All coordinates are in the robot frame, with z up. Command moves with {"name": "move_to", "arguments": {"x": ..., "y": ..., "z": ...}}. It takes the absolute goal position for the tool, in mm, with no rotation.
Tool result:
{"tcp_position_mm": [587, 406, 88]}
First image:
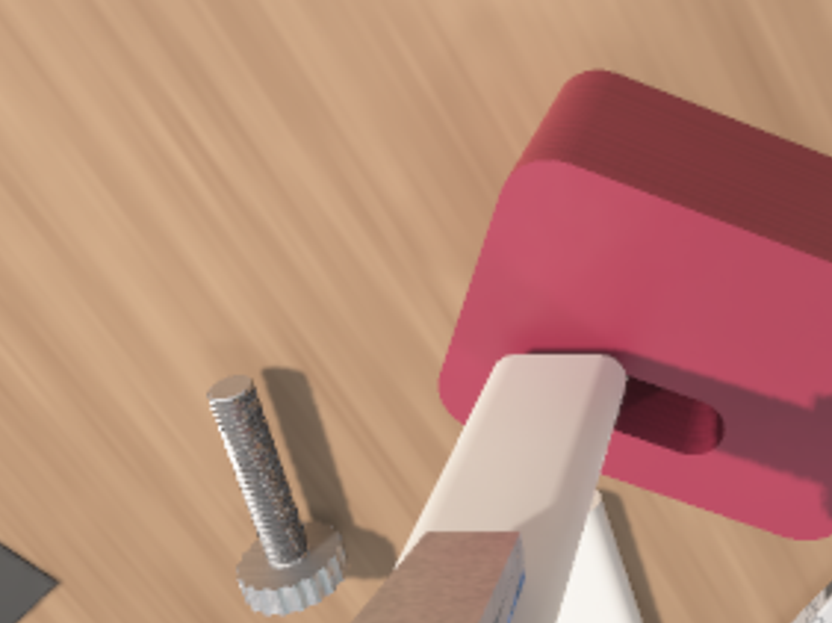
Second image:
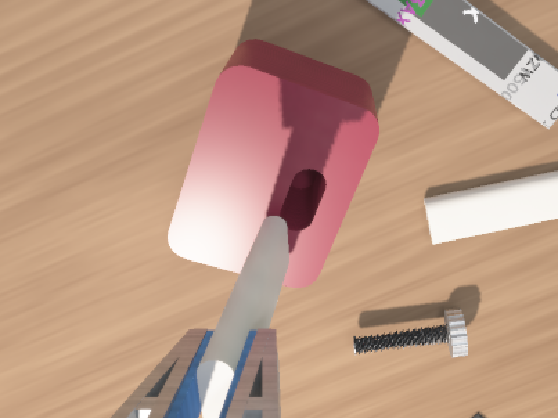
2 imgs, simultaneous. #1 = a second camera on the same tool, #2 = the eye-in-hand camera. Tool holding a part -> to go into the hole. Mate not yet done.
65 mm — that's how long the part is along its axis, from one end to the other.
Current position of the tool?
[587, 406, 88]
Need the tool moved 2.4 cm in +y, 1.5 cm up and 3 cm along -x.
{"name": "move_to", "arguments": {"x": 557, "y": 430, "z": 103}}
